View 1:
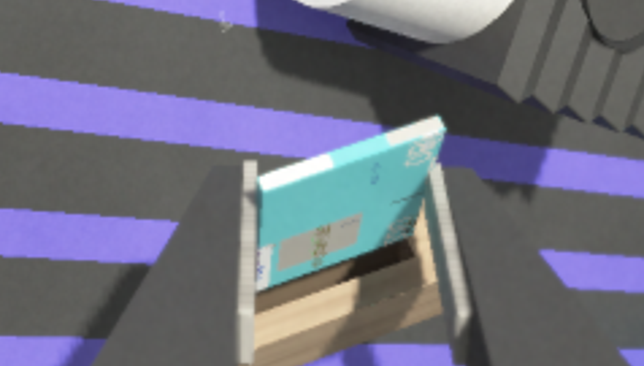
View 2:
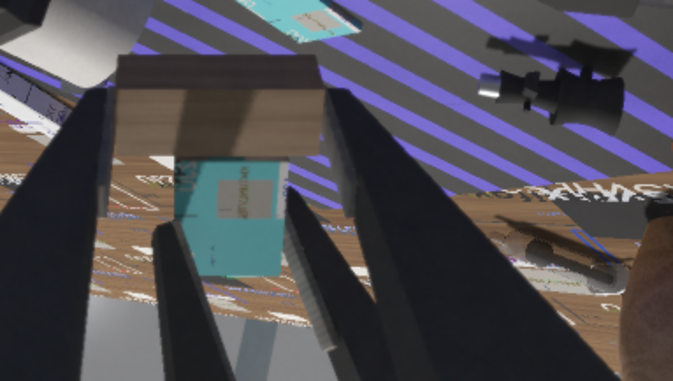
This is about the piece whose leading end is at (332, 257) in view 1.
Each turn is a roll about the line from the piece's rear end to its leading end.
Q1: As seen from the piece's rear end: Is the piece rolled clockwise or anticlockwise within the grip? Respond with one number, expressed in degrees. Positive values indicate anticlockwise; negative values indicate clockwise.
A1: 22
